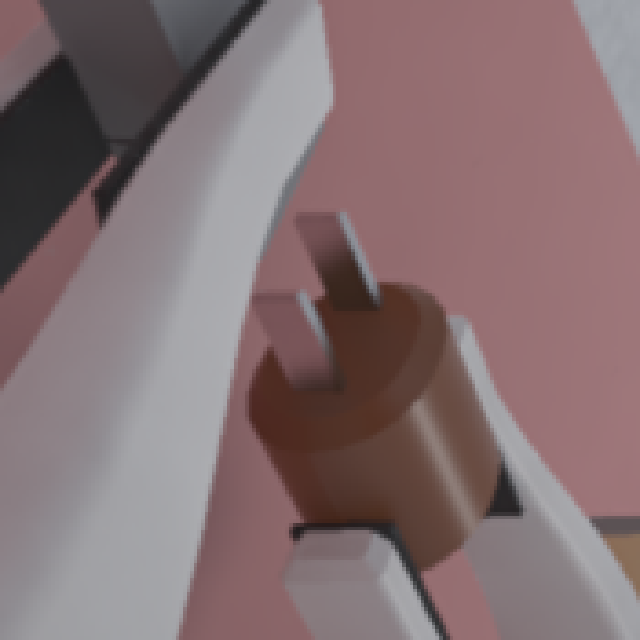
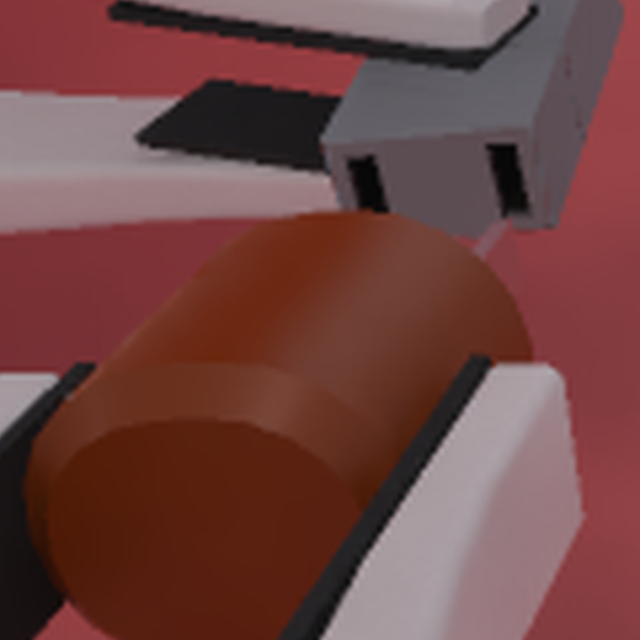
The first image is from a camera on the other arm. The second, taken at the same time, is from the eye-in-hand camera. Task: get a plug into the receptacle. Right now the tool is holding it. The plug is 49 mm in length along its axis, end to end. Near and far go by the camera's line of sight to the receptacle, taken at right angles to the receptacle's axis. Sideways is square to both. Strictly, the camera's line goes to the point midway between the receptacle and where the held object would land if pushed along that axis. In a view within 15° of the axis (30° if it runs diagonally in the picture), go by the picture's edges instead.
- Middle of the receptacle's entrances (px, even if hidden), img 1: (247, 189)
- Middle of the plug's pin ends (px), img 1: (297, 253)
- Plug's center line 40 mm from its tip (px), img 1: (395, 462)
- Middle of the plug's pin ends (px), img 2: (438, 256)
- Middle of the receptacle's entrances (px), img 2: (439, 186)
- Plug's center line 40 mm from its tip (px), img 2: (262, 480)
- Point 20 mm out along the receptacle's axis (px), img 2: (392, 295)
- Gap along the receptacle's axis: 15.1 mm
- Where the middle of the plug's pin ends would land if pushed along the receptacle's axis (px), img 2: (471, 177)
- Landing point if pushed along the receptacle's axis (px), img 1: (263, 169)

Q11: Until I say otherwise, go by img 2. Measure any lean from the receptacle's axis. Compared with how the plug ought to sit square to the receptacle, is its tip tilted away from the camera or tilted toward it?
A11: Away from the camera

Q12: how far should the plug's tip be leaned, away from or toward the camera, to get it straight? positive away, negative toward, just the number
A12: -3°

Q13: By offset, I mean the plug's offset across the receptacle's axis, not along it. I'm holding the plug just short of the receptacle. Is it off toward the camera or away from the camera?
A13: It's off toward the camera.

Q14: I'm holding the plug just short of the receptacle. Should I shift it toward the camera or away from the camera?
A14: I should shift it away from the camera.

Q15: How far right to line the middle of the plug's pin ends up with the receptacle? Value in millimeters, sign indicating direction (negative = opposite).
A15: -2.2

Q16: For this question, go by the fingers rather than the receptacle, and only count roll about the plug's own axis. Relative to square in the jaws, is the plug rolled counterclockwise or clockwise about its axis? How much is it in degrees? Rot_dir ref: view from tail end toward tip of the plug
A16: Counterclockwise, 3°

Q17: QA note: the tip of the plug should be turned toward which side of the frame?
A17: Left

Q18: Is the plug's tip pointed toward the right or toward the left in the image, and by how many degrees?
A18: Toward the right, 8°
